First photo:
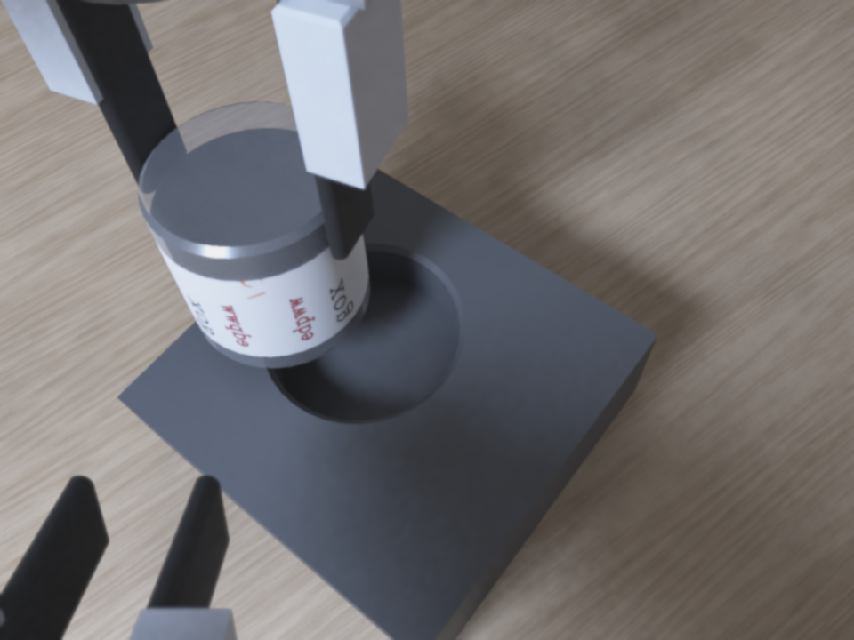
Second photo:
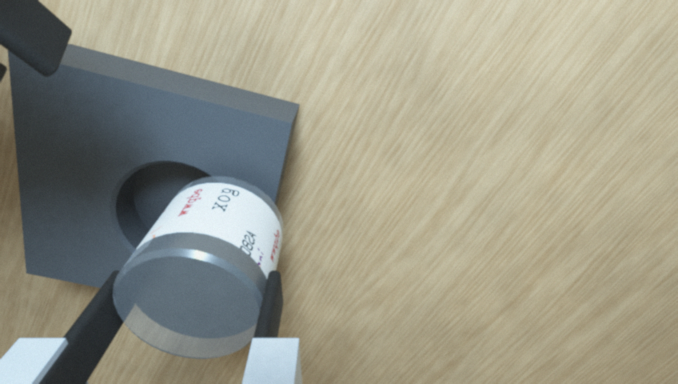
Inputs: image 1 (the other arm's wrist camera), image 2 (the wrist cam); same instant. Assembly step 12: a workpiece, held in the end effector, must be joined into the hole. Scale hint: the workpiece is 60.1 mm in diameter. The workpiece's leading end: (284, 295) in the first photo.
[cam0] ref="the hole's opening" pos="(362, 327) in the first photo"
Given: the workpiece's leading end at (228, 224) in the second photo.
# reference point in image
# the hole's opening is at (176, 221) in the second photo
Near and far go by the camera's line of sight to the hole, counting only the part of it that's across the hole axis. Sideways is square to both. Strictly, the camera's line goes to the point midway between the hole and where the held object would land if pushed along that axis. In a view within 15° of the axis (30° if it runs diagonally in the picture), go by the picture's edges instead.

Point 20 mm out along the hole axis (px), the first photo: (353, 298)
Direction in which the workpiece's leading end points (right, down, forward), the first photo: [0.03, 0.55, 0.83]
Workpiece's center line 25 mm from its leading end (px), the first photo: (269, 250)
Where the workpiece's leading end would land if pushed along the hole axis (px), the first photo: (287, 302)
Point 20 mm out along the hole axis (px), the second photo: (161, 240)
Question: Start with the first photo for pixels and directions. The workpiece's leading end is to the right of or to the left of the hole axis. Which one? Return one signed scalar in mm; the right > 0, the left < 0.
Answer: -21.2
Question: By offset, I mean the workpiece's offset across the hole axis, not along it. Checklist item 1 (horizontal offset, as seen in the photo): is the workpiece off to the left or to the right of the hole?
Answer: Left
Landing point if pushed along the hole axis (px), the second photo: (230, 220)
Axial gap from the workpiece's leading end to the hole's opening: 4.8 mm
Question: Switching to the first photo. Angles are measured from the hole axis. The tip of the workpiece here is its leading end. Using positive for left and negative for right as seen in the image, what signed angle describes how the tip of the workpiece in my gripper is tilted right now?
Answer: 4°
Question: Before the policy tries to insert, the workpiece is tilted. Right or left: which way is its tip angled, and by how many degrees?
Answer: Left, 4 degrees
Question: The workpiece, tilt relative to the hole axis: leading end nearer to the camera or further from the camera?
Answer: Nearer
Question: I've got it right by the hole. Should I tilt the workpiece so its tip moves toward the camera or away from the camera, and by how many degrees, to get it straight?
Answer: Tip away from the camera, 3°
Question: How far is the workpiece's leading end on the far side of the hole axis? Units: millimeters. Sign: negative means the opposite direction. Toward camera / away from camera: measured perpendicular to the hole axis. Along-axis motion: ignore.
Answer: 20.4
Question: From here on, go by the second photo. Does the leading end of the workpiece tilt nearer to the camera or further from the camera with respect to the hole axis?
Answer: Nearer
